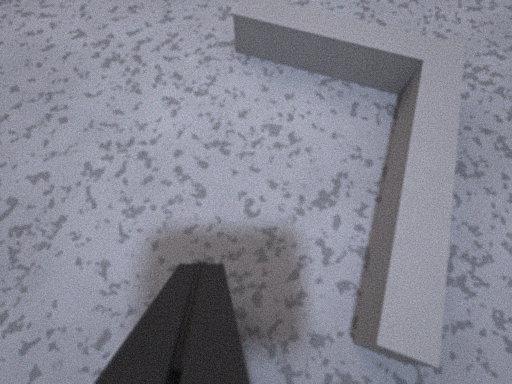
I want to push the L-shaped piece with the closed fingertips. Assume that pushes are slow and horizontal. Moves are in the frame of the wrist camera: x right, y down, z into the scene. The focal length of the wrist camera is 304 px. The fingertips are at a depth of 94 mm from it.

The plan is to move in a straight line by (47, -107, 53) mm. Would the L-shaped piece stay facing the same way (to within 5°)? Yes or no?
No
